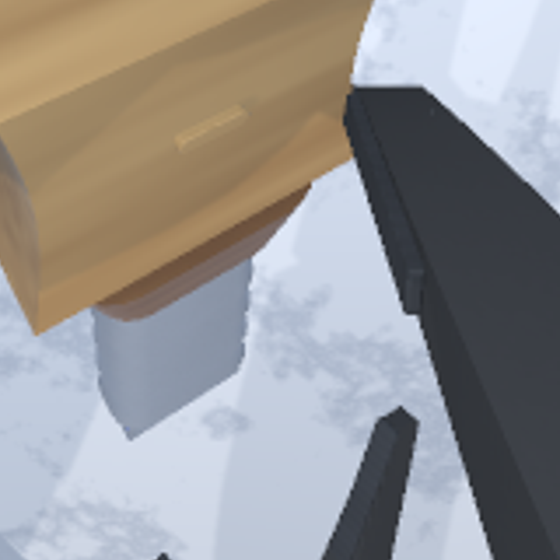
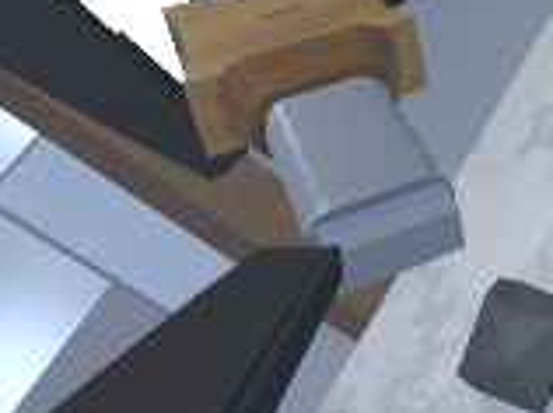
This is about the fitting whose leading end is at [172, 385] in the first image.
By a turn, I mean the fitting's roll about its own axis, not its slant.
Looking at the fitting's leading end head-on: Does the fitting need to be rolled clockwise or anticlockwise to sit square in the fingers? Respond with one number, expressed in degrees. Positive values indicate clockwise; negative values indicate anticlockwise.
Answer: -31

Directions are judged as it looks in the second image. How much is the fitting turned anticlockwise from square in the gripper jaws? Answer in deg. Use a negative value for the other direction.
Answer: -31

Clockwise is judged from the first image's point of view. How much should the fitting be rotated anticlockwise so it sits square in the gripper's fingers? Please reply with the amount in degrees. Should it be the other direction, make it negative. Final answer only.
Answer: -31
